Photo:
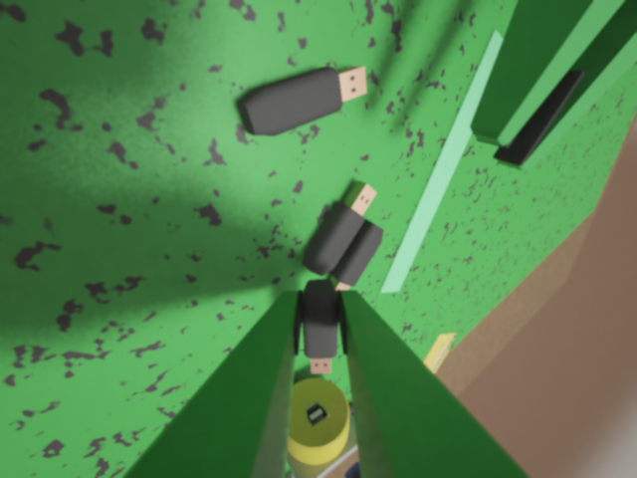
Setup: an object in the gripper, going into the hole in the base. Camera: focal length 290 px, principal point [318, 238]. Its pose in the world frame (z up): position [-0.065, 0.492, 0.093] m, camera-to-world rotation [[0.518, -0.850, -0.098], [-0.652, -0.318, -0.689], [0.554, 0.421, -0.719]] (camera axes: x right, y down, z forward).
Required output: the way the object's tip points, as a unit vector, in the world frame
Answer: [-0.77, -0.64, 0.00]

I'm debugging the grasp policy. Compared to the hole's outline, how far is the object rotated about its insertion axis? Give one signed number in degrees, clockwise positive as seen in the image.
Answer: 33°

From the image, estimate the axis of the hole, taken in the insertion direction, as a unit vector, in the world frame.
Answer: [-0.77, -0.64, 0.00]
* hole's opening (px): [315, 413]
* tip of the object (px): [320, 365]
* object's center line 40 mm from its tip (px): [319, 293]
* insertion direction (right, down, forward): [0.02, 0.86, 0.51]
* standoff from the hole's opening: 37.3 mm
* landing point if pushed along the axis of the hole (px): [321, 414]
